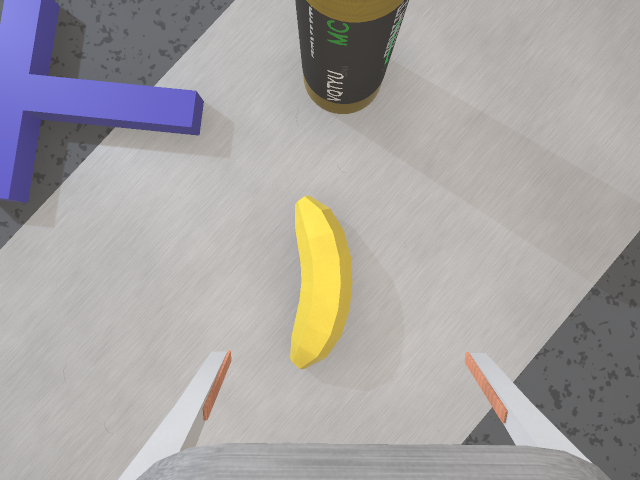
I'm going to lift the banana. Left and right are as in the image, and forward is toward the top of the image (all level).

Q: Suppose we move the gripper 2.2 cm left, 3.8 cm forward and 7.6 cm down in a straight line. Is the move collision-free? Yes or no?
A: Yes
